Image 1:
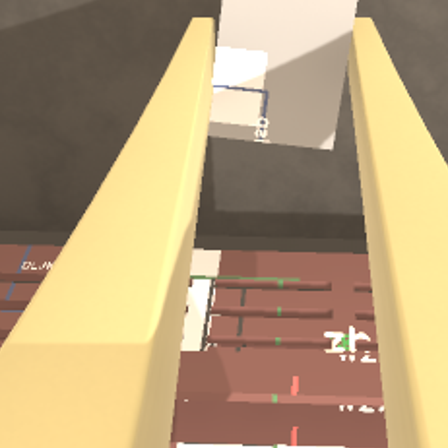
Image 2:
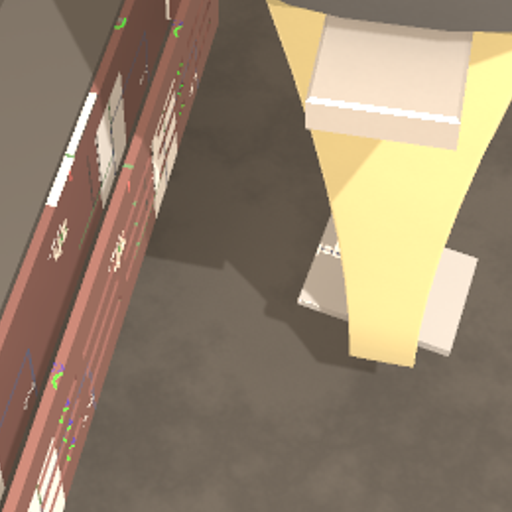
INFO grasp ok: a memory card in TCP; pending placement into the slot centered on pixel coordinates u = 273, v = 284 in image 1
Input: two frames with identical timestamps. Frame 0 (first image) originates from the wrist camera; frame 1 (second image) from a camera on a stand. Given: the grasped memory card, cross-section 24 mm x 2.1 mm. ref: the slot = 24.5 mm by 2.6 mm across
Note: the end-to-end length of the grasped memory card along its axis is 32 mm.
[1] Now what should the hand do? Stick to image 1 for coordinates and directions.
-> Tilt the memory card's rear end 7.6 deg to the left and 3.5 deg toward the viewer, pivoting on its leading end. Move the memory card 0.6 mm to the right and 3.8 mm away from the viewer. Then slide it straight in.
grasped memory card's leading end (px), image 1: (269, 140)
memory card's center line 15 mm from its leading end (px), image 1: (279, 69)
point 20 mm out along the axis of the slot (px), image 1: (272, 207)
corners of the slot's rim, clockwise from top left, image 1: (215, 278), (331, 281), (331, 291), (214, 288)
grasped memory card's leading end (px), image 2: (315, 256)
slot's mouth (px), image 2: (140, 235)
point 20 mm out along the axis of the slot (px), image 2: (229, 251)
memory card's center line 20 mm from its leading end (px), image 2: (407, 287)
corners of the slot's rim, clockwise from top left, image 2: (154, 189), (154, 196), (126, 282), (126, 276)
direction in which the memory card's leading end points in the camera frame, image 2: [-0.92, -0.29, 0.28]
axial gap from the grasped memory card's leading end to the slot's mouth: 38.7 mm
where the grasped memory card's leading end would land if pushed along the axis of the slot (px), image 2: (140, 223)
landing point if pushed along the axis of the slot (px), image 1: (270, 299)
